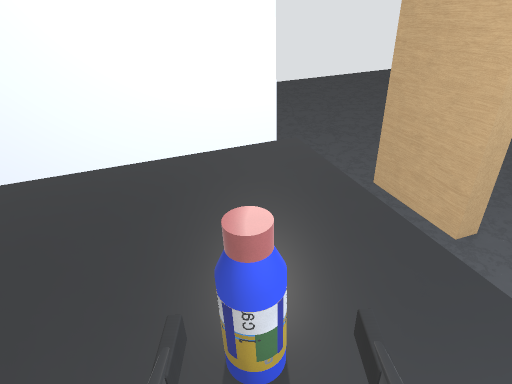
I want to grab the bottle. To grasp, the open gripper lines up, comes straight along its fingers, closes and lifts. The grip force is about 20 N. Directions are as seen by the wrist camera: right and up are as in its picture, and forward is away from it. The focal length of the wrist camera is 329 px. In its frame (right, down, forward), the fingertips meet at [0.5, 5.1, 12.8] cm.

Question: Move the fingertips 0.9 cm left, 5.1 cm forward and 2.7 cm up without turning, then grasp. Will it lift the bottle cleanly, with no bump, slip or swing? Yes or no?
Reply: Yes

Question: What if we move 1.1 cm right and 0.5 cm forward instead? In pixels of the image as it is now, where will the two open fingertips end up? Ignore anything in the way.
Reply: [214, 321] and [378, 316]

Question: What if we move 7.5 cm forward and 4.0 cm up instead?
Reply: [211, 212] and [318, 208]

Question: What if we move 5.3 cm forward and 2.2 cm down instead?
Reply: [205, 328] and [326, 324]

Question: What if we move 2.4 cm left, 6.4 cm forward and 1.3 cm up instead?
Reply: [166, 258] and [280, 255]
